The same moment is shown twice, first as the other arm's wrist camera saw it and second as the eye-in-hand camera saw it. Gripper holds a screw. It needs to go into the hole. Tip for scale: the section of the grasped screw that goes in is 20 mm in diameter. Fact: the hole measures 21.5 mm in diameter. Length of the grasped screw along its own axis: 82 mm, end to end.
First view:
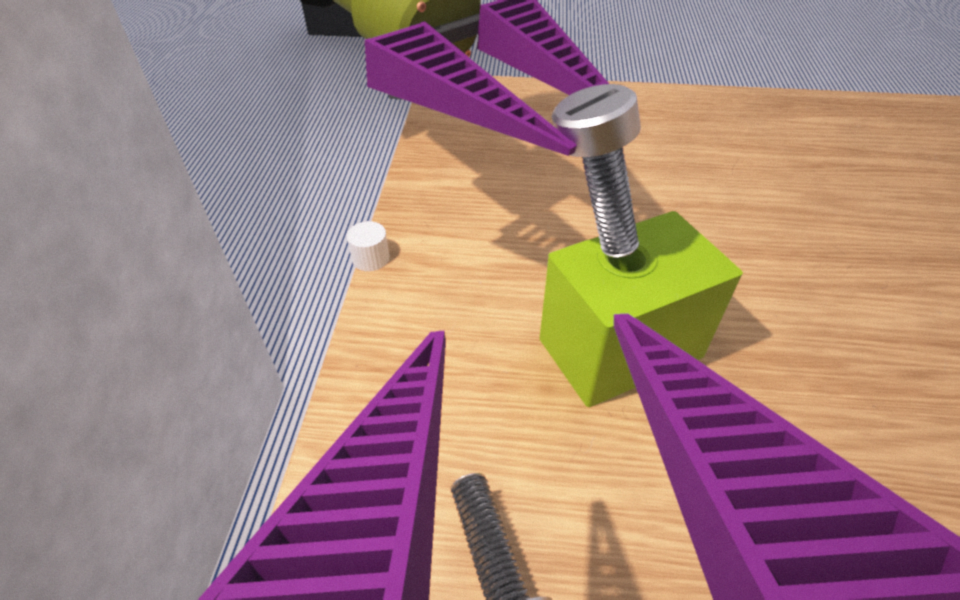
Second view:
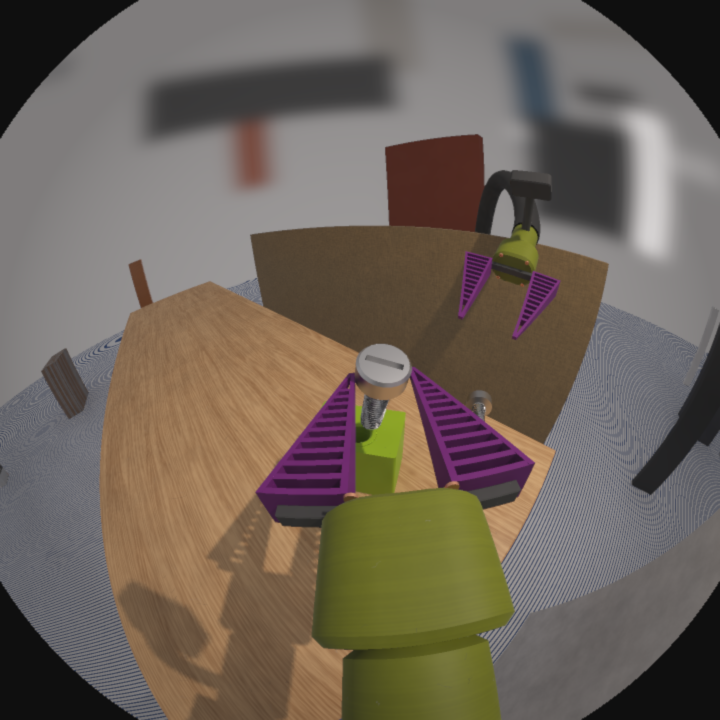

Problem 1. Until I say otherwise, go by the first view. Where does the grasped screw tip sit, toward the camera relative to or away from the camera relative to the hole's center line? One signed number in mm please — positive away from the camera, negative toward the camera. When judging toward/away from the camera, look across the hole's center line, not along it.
-10
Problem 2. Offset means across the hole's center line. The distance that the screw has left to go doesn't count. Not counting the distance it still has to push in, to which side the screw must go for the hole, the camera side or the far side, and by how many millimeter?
To the far side, 10 mm.
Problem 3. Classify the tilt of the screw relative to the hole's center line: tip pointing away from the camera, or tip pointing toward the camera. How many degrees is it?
Toward, 1.8°
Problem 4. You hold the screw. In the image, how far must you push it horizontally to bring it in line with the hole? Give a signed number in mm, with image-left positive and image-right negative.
-5 mm
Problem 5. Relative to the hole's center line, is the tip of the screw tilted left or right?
Right
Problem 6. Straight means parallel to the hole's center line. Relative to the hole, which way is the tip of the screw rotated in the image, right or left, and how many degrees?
Right, 18.6 degrees
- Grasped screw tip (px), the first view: (620, 246)
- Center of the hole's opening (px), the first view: (627, 255)
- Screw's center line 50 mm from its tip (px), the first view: (604, 164)
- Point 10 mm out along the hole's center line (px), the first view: (630, 242)
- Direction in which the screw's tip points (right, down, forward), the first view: [0.30, 0.73, 0.61]
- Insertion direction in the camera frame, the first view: [0.00, 0.67, 0.74]
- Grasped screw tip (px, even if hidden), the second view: (370, 420)
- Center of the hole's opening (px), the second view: (359, 432)
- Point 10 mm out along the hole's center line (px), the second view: (358, 425)
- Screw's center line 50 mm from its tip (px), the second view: (378, 389)
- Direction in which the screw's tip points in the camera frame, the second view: [-0.08, 0.66, 0.75]
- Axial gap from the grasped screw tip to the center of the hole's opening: 15 mm
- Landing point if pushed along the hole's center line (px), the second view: (371, 431)
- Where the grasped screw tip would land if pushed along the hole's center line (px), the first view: (615, 266)
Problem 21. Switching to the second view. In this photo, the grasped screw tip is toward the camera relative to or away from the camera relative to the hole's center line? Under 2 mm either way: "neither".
neither
